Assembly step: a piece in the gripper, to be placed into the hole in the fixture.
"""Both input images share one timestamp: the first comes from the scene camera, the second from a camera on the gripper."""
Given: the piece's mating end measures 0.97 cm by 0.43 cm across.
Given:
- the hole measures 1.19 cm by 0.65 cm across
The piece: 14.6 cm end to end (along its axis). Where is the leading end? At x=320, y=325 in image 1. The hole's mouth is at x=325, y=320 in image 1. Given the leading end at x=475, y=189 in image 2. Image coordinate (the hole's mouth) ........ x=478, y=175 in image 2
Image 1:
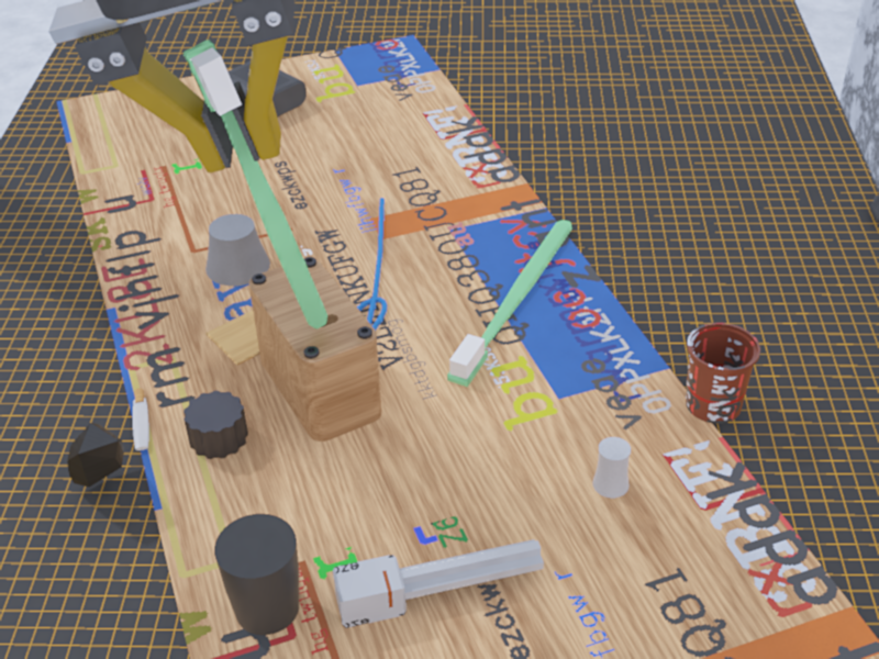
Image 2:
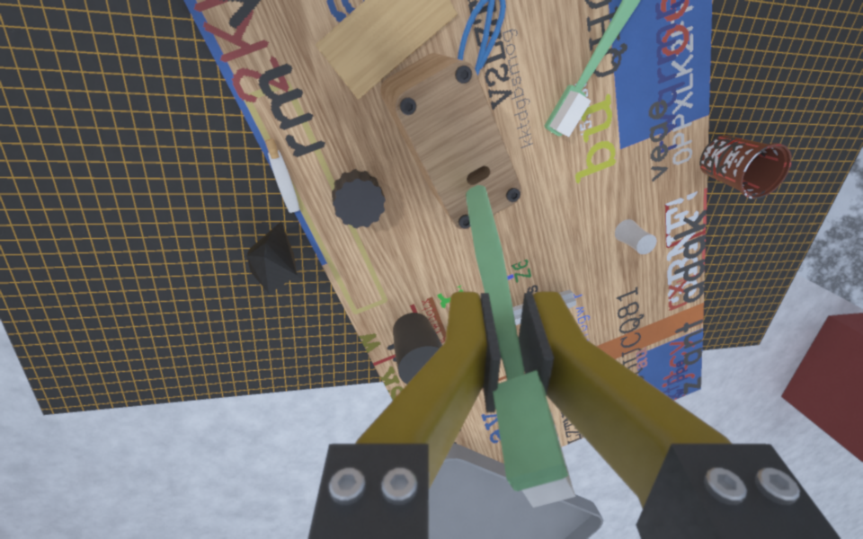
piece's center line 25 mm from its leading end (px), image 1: x=302, y=284
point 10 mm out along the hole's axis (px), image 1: x=324, y=303
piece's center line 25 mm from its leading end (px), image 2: x=479, y=211
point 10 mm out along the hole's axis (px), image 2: x=485, y=182
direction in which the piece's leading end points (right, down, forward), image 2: [0.00, -0.53, 0.85]
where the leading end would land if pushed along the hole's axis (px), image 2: x=473, y=187
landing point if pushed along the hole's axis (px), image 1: x=320, y=328
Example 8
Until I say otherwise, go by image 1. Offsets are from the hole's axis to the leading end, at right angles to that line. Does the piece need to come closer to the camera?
No.
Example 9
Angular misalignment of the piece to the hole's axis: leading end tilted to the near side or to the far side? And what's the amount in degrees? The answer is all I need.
2 degrees to the far side
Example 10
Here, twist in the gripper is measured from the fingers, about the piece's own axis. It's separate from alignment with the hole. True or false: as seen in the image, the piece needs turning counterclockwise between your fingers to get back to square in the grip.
False
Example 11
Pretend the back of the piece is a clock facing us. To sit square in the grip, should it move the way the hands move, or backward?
It should move the way the hands move, 26°.
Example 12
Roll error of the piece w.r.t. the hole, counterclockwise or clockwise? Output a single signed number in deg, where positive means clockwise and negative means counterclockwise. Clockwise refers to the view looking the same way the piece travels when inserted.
0
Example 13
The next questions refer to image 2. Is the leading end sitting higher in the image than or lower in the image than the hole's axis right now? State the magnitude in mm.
6 mm lower
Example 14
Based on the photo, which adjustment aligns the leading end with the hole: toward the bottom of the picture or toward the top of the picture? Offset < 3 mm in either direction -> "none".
up
